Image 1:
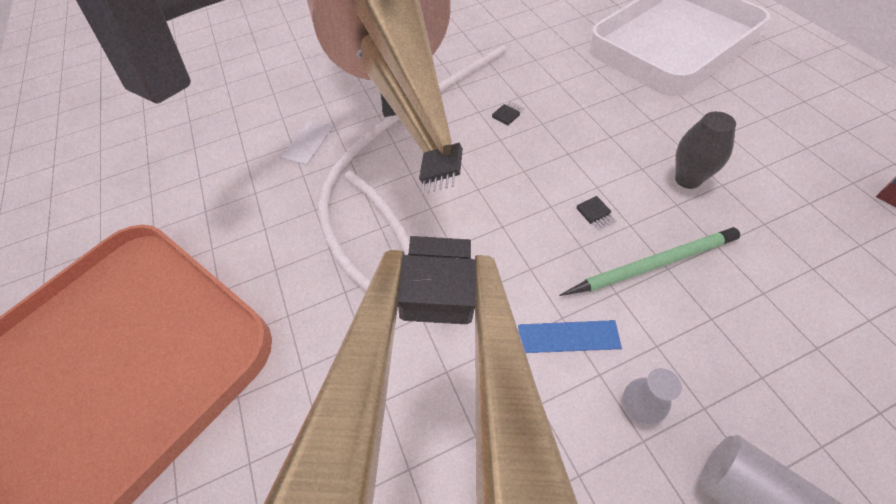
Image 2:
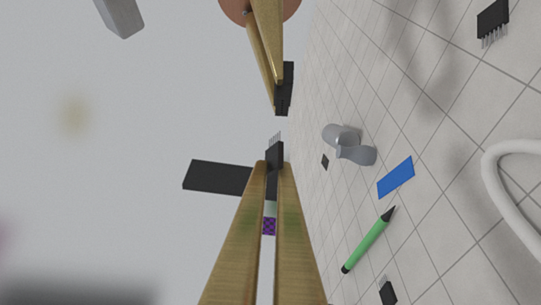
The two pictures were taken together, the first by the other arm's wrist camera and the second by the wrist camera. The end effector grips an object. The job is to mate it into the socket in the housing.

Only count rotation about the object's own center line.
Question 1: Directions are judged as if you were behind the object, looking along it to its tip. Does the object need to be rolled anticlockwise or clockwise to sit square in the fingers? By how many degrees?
27 deg anticlockwise
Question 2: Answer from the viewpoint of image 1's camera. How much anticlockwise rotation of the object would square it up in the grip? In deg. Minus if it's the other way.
-27
